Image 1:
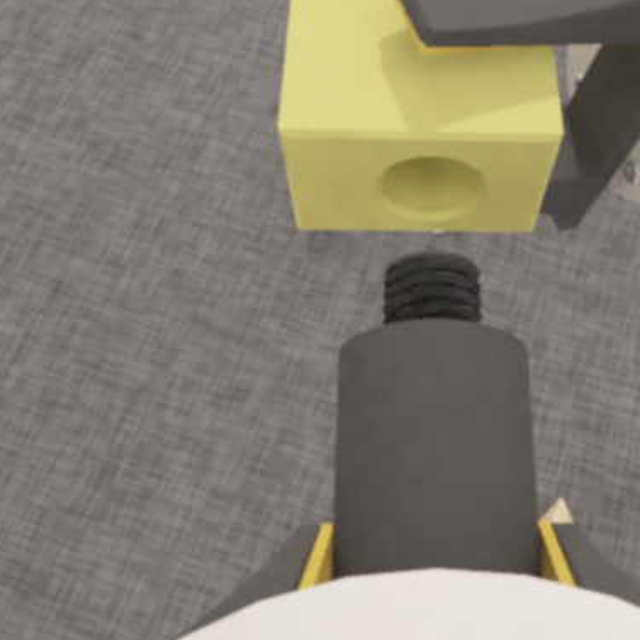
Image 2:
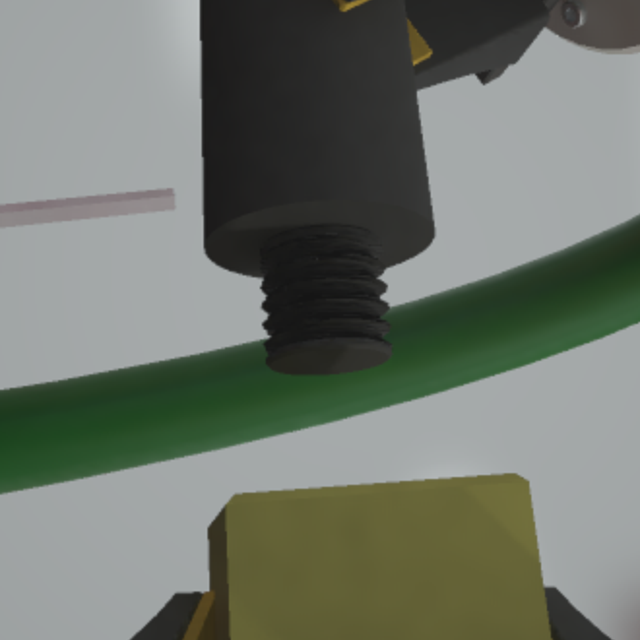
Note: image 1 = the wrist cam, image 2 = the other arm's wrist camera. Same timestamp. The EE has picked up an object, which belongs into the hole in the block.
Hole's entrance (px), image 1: [430, 191]
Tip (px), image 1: [431, 272]
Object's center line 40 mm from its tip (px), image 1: [435, 525]
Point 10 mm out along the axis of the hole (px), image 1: [431, 240]
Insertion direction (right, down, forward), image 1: [-0.01, -0.88, 0.47]
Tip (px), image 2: [329, 362]
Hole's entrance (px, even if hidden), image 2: [340, 498]
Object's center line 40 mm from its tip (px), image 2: [307, 72]
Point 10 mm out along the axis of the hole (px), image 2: [333, 412]
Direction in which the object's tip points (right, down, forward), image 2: [0.09, 0.95, -0.31]
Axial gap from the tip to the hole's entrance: 1.6 cm
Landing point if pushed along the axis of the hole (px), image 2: [340, 498]
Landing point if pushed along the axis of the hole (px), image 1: [430, 191]
